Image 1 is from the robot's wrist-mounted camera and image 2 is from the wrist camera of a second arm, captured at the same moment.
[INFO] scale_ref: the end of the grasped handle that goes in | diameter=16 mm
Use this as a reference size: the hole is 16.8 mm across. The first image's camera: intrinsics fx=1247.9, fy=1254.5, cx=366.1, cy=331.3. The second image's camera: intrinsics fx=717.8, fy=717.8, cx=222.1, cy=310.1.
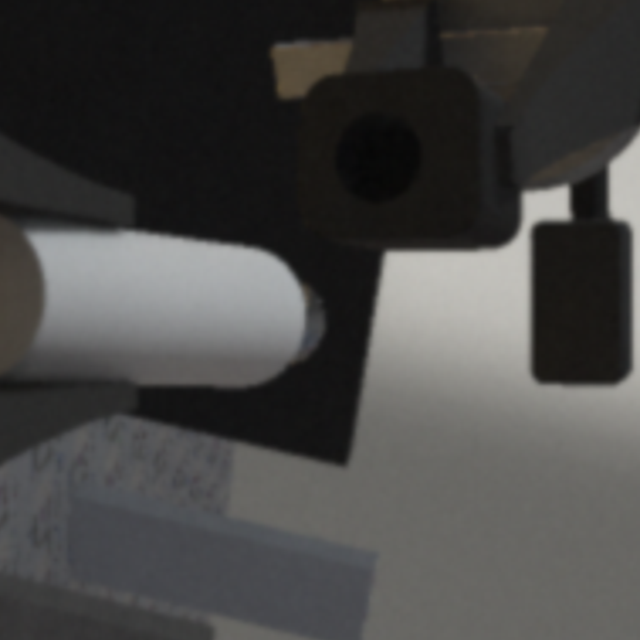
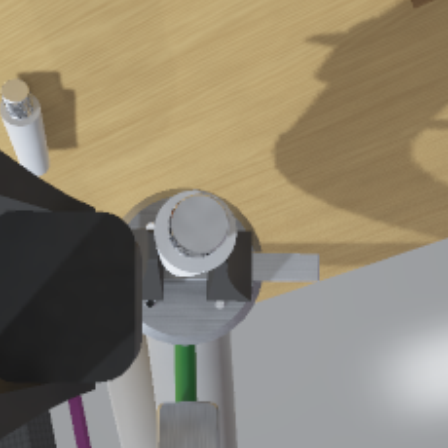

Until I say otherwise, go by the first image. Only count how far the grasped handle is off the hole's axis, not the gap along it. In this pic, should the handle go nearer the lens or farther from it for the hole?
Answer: Nearer
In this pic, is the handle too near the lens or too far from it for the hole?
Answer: Too far
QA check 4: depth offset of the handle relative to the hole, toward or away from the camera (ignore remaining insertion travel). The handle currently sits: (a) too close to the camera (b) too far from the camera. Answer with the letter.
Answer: b
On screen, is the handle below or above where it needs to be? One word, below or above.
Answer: below
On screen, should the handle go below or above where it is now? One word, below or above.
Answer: above
